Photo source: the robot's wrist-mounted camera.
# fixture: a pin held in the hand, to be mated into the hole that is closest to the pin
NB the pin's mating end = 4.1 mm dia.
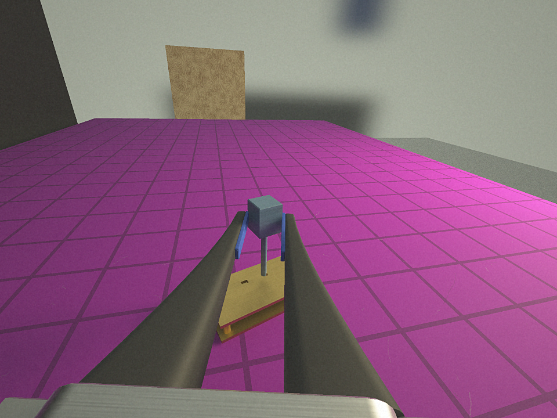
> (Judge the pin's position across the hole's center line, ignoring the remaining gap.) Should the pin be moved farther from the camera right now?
Yes
